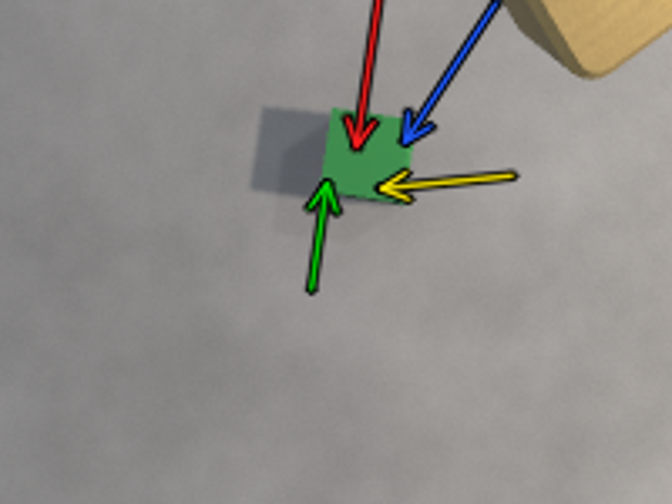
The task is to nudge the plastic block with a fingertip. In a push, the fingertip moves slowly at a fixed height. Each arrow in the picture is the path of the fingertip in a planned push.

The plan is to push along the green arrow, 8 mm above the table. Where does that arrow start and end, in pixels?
From (311, 290) to (327, 183)

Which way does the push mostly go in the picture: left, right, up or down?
up

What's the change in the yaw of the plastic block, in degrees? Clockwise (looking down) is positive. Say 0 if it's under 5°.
22
